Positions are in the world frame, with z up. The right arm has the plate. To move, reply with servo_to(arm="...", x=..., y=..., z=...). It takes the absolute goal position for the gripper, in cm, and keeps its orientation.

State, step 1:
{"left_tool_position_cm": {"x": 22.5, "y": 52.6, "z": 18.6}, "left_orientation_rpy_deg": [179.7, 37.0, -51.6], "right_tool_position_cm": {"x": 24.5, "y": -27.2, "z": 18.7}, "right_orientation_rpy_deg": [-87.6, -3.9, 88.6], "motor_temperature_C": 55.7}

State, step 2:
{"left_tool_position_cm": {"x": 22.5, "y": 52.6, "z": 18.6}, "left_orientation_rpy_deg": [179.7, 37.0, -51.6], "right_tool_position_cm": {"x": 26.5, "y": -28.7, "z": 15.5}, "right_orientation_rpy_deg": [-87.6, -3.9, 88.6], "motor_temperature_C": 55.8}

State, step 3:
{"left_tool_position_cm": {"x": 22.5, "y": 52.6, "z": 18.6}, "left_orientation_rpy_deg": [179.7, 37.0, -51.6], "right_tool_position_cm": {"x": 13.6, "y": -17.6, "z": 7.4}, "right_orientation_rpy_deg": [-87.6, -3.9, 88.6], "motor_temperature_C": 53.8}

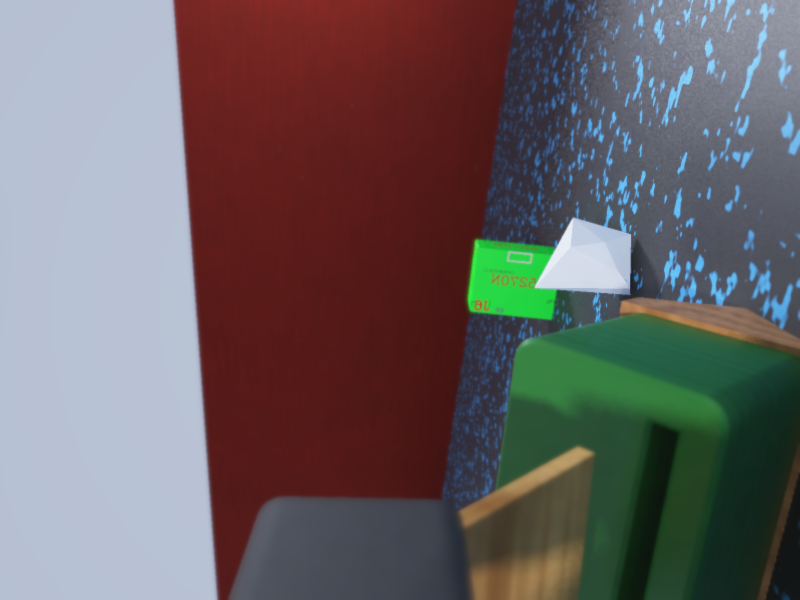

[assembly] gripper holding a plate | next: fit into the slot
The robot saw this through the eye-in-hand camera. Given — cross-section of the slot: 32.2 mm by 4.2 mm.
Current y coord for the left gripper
52.6
